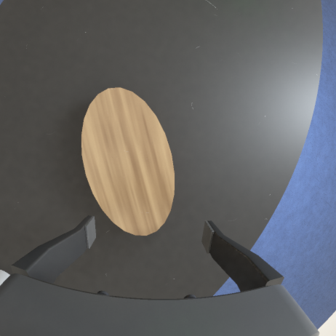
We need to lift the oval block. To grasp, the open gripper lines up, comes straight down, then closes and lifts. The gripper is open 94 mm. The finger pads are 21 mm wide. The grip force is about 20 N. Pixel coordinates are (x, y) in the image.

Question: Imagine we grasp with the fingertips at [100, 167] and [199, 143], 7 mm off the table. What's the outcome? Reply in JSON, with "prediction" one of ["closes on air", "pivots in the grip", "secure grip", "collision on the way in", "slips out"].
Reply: {"prediction": "collision on the way in"}
